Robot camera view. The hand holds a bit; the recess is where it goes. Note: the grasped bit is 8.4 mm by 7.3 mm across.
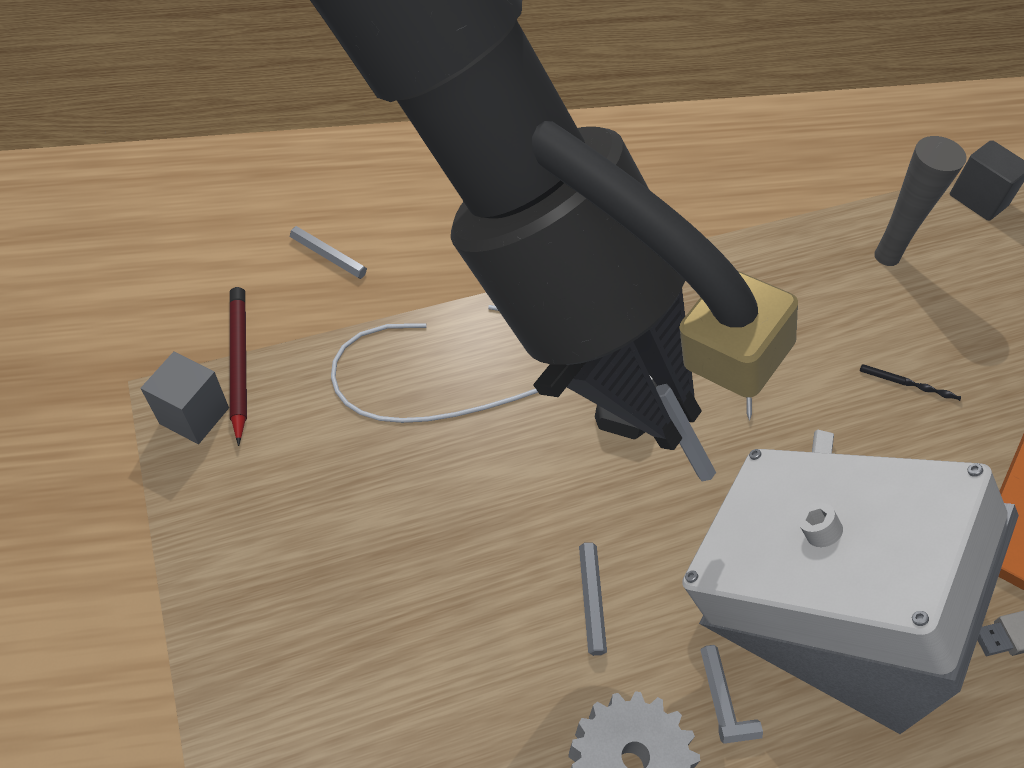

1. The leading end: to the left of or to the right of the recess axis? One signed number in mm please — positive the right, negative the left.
-30.2
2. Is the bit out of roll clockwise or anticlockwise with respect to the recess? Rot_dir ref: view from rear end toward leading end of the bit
Clockwise
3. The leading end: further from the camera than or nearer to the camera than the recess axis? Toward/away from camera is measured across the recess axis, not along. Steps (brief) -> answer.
Leading end at [707, 475], recess at [816, 517]
Gap along the axis ≈ 24.0 mm
Pushed straight in, it lands at [729, 511]
Its miss has a component of 45.9 px further from the camera
Scale that way ≈ 1.69 px/mm
Offset = 45.9 / 1.69 = 27.2 mm
=> Further
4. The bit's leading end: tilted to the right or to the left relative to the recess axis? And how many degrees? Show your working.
Leading end at [707, 475]
50 mm back along its center line: [662, 392]
If it were straight, that would be at [657, 393]
The difference has a component of 4.7 px to the right
At about 2.51 px/mm, that's 4.7 / 2.51 = 1.9 mm
Its rear end leans asin(1.9 / 50) = 2° that way, so its leading end points to the left
=> Left, 2°
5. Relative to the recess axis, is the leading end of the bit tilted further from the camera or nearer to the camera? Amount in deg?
Further, 1°
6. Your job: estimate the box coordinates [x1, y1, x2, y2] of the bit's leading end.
[699, 469, 715, 481]
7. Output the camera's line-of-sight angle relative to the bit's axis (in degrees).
48°
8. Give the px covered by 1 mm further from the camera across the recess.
1.8
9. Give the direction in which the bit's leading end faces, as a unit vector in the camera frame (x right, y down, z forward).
[0.47, 0.71, 0.53]
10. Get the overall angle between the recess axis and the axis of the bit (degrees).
2°
